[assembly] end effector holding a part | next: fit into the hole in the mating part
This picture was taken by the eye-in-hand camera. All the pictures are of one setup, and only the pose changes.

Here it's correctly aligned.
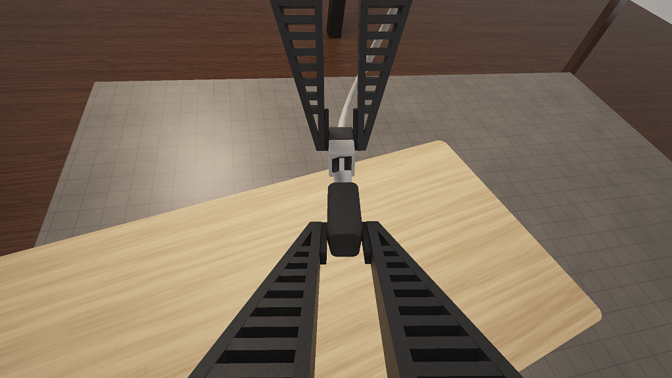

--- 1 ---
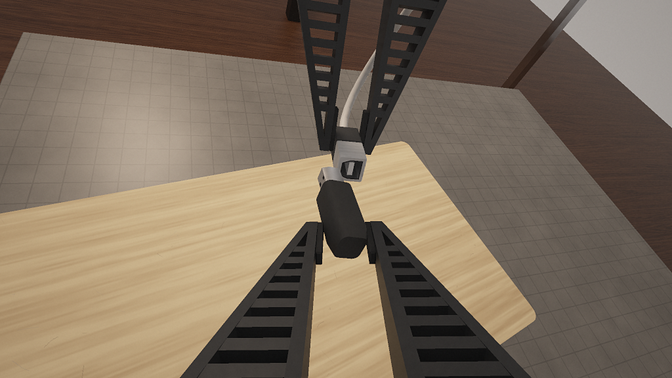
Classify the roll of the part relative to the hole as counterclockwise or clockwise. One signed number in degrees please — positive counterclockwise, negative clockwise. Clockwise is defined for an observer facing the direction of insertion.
-12
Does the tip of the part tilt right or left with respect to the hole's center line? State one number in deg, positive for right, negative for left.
-6
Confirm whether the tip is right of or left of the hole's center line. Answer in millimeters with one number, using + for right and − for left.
-9.9
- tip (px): (327, 174)
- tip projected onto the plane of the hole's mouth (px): (327, 171)
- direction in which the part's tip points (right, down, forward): [-0.20, -0.64, 0.74]

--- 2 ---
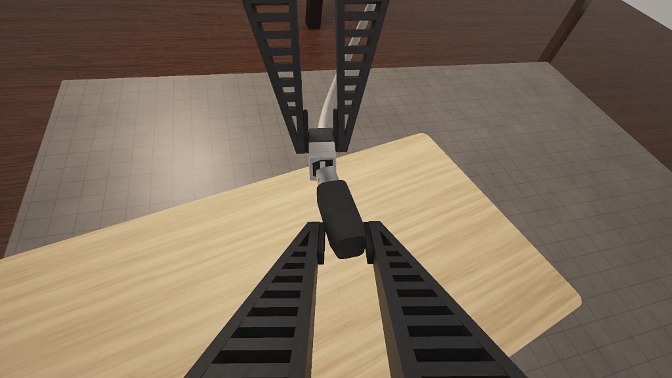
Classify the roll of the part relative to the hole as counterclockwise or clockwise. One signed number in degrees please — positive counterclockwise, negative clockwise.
0
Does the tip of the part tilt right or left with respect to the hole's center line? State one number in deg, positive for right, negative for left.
-10
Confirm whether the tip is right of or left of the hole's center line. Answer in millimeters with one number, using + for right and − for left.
0.7
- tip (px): (324, 174)
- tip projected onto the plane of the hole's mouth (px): (324, 166)
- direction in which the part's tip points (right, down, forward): [-0.24, -0.64, 0.73]

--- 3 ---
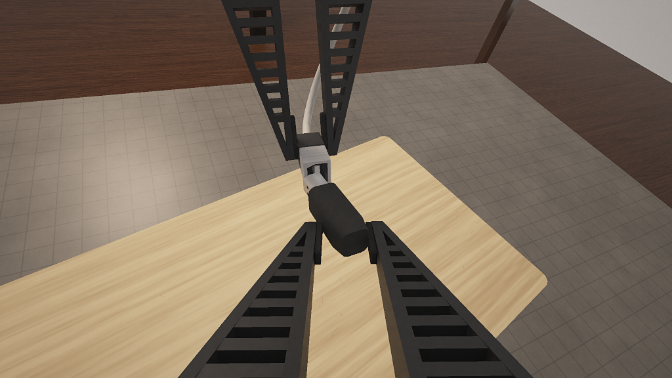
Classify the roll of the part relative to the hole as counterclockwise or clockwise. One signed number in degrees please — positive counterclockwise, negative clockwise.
0
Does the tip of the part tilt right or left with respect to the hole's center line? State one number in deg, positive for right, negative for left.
-12
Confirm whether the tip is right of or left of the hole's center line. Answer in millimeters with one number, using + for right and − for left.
-3.6
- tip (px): (311, 182)
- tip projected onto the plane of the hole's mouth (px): (309, 177)
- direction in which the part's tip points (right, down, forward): [-0.41, -0.52, 0.75]

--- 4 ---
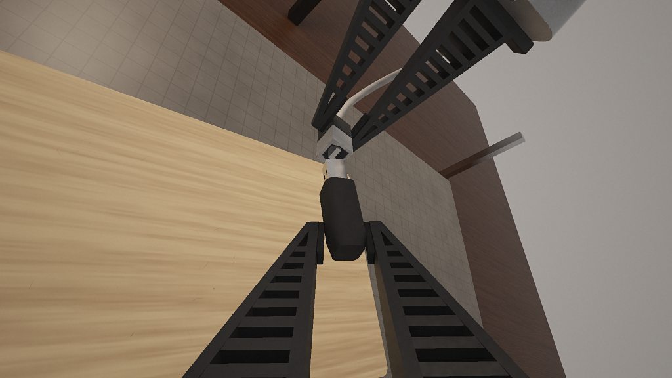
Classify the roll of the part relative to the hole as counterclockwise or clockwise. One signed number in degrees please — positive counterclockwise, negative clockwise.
22
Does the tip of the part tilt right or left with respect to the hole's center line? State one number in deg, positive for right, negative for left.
-8
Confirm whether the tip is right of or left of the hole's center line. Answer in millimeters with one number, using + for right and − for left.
-0.9
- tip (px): (332, 165)
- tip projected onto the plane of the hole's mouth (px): (332, 150)
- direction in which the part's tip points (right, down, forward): [-0.14, -0.77, 0.62]
